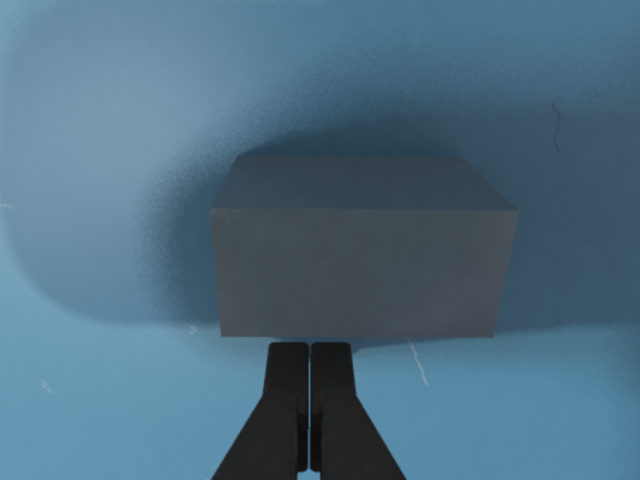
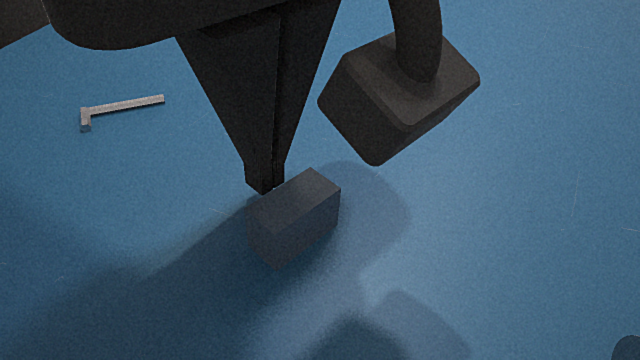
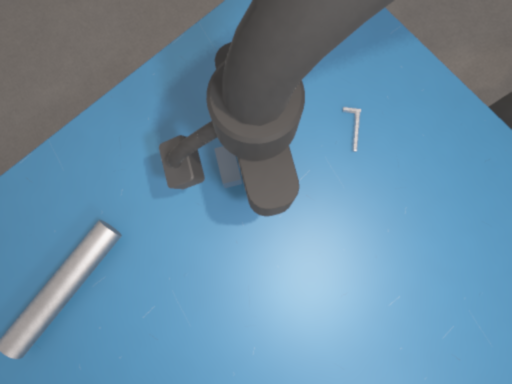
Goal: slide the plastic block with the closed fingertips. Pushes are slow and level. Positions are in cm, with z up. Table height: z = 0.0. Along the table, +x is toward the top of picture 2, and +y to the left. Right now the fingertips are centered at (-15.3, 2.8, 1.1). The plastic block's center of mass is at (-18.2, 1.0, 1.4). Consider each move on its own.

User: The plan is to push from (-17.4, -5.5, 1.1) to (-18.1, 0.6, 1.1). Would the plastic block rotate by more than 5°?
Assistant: Yes

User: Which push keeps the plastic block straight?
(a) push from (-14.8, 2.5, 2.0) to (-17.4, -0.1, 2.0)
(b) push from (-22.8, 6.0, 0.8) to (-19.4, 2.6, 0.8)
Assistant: (b)

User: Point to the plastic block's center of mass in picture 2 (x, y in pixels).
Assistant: (293, 217)
